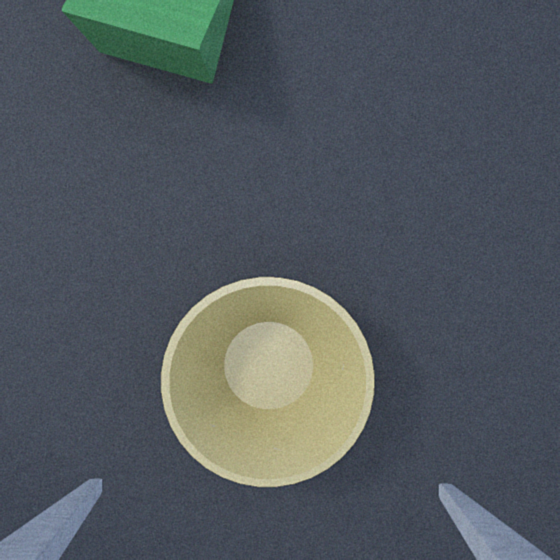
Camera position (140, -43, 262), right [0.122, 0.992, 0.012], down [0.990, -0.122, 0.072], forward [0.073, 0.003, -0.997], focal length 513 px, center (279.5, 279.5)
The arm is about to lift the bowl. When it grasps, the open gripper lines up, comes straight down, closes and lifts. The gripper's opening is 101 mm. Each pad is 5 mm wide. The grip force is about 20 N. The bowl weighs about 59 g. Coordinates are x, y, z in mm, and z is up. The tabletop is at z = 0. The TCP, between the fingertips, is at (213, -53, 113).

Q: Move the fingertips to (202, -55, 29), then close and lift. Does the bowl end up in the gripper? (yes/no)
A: yes

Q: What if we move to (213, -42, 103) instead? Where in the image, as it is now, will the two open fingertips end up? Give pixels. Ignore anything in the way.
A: (148, 465) and (464, 470)

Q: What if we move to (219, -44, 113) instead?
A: (135, 502) and (470, 507)
